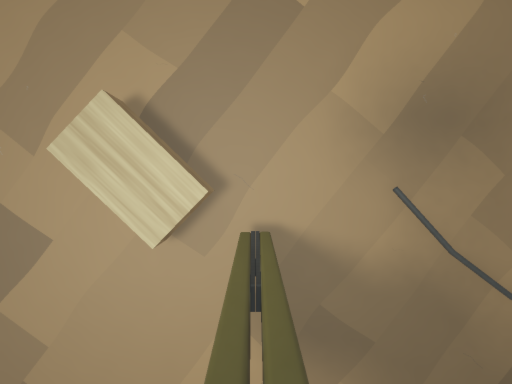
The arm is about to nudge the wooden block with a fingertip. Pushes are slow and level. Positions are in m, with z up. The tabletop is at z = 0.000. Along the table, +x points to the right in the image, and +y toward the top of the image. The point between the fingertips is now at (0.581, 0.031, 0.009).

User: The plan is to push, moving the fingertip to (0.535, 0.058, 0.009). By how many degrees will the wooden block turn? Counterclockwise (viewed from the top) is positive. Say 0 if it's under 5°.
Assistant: 0
